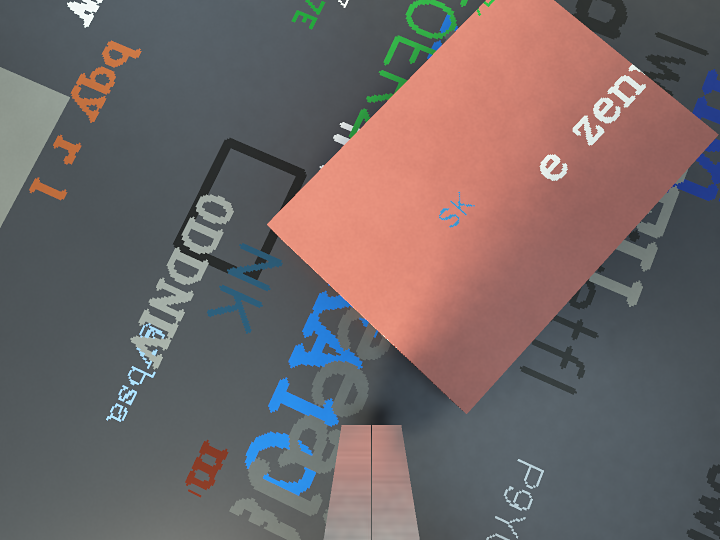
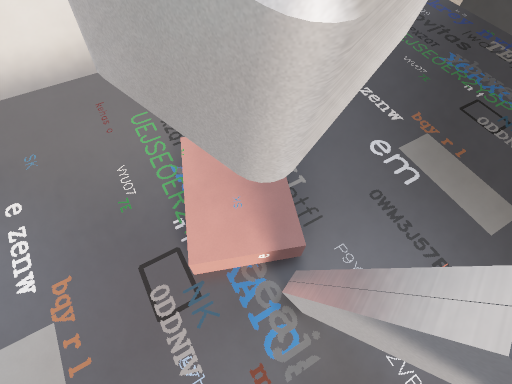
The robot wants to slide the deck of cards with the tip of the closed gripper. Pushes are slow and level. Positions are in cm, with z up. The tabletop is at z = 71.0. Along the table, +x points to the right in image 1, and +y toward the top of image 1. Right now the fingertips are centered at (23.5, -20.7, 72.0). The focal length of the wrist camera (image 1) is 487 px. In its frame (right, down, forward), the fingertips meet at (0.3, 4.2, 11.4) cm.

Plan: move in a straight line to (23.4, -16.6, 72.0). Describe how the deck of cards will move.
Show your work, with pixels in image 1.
The push goes from (371, 447) to (367, 273).
In image 1, it goes mostly up.
The center of mass is at (484, 190).
The push's line passes left of the center of mass.
Pushing up, left of the center of mass, turns it clockwise.
Answer: It slides, and turns clockwise by about 15° (seen from above).

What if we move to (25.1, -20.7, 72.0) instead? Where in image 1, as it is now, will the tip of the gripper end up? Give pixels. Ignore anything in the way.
(440, 448)
